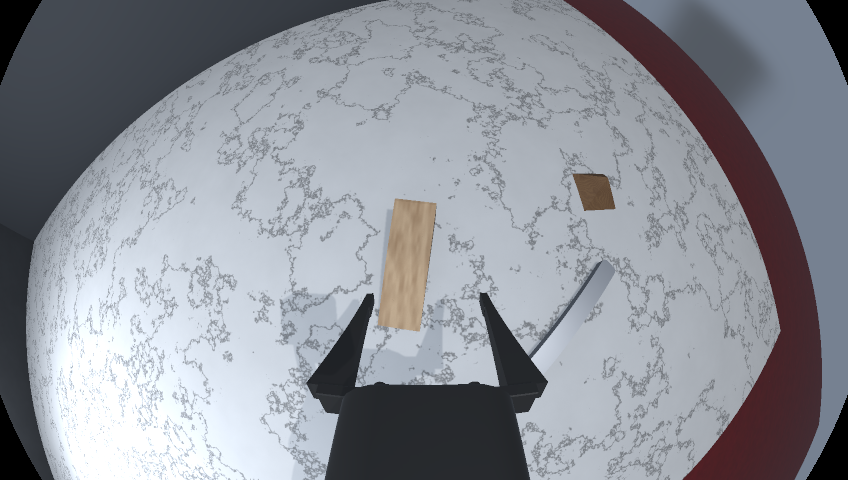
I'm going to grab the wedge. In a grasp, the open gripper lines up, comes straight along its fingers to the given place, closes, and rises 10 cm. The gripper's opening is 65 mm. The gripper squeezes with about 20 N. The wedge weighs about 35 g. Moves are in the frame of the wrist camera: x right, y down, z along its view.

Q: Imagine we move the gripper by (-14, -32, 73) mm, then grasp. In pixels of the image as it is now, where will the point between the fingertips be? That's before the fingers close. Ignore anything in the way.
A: (409, 243)

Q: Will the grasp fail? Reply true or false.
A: false
